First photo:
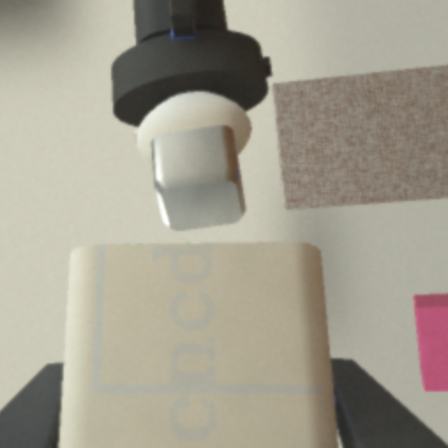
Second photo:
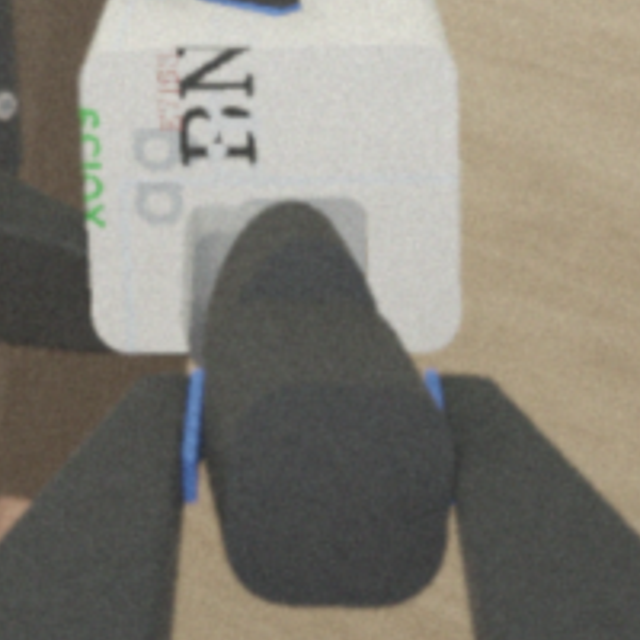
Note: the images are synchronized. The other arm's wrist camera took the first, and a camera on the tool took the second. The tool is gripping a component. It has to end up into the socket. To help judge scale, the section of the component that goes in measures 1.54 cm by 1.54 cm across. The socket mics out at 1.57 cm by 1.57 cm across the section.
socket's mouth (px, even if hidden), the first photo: (240, 305)
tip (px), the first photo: (201, 206)
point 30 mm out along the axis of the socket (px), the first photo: (233, 157)
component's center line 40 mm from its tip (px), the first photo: (184, 50)
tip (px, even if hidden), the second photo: (248, 266)
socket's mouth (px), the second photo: (302, 258)
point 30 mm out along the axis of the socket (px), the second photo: (304, 373)
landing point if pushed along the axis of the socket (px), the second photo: (251, 210)
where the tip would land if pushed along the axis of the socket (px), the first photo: (203, 292)
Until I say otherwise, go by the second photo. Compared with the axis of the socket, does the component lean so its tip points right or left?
left
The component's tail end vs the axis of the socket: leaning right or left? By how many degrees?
right, 9 degrees
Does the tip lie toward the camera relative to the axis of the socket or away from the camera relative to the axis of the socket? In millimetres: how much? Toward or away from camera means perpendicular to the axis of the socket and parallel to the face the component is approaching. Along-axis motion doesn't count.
toward, 5.9 mm
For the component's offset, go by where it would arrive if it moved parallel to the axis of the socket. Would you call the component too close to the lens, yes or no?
Yes
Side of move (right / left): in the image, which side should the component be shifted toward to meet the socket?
Right
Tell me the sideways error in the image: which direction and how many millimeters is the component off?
Left, 6.2 mm
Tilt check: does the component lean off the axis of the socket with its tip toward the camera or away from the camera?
away
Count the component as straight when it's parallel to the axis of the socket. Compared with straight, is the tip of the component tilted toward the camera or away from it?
The tip is tilted 5° away from the camera.
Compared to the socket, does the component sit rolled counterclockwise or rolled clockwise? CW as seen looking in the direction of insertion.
clockwise
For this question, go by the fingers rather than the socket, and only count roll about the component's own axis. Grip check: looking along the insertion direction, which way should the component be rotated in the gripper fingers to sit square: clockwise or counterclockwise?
Counterclockwise
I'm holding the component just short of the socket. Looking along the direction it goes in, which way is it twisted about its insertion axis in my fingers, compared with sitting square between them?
Clockwise
